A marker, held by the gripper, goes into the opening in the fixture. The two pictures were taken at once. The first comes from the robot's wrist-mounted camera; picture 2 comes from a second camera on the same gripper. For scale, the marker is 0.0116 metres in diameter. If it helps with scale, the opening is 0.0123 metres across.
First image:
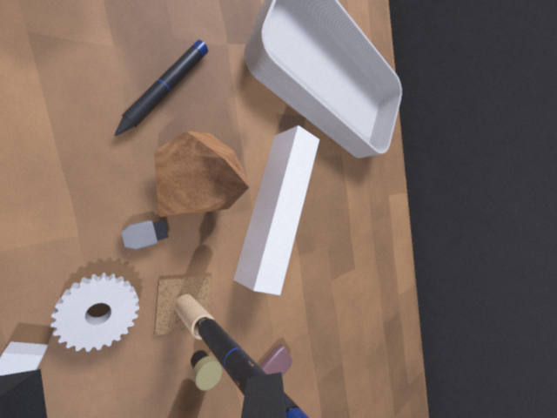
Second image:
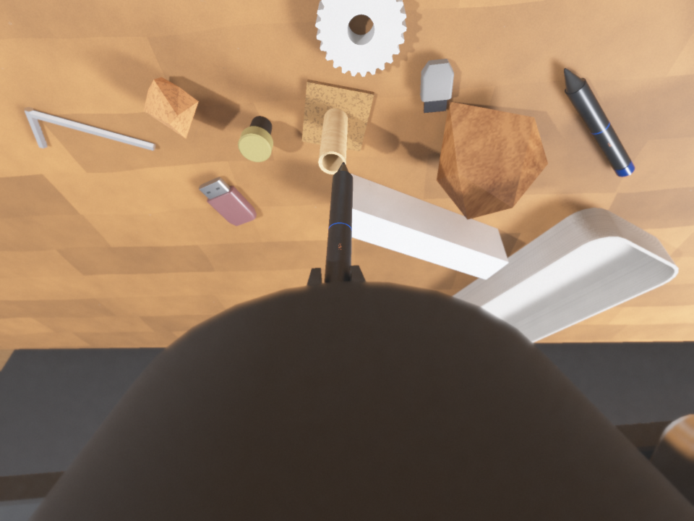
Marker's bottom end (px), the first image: [199, 319]
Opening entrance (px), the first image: [203, 326]
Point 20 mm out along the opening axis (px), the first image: [214, 339]
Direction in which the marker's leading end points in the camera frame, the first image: [-0.56, 0.00, 0.83]
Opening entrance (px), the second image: [332, 163]
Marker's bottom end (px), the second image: [343, 162]
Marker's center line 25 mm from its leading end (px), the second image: [342, 191]
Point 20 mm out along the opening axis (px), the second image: [330, 185]
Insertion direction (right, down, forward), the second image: [0.03, -0.79, 0.61]
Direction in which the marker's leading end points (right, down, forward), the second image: [0.03, -0.79, 0.61]
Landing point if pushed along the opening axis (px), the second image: [343, 160]
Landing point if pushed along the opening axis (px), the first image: [198, 318]

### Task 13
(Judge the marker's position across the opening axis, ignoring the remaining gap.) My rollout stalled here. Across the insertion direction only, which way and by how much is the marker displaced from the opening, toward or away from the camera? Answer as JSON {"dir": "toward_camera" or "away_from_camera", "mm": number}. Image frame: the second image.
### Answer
{"dir": "toward_camera", "mm": 2.9}

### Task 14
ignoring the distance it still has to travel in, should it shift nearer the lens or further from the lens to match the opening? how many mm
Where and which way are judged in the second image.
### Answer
further from the lens, 2.9 mm

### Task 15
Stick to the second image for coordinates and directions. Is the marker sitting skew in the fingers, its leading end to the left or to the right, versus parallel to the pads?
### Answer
Right

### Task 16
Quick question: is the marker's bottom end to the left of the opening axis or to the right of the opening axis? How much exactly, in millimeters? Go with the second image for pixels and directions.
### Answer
Right, 6.6 mm

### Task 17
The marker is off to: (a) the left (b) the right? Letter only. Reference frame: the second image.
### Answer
b
